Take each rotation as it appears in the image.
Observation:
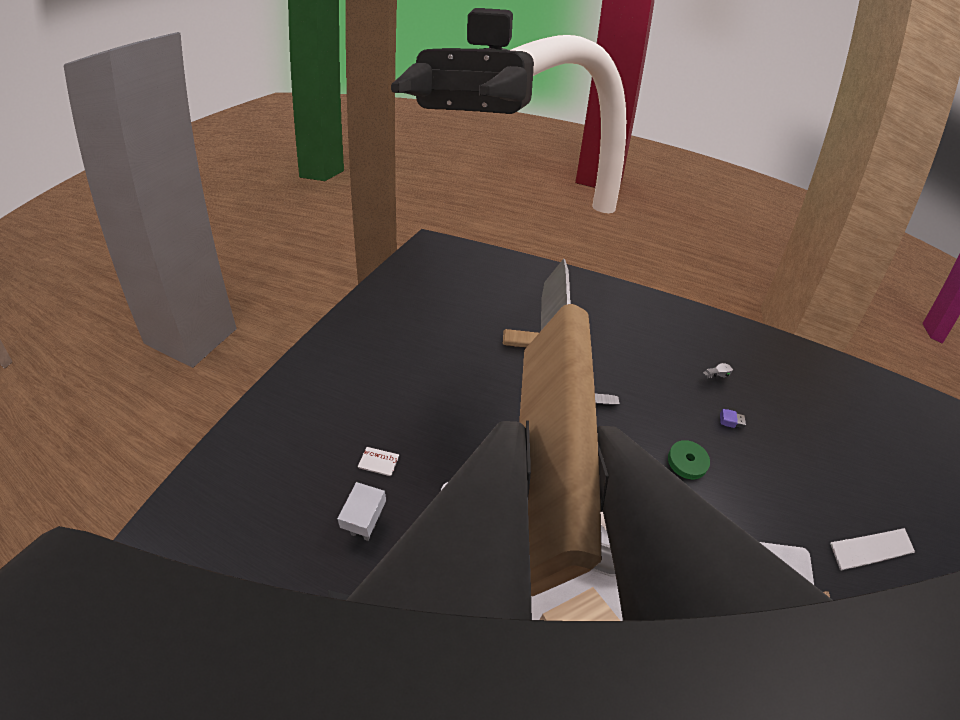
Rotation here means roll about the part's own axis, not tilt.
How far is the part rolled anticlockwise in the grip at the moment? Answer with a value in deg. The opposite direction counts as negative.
-29
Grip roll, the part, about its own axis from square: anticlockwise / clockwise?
Clockwise
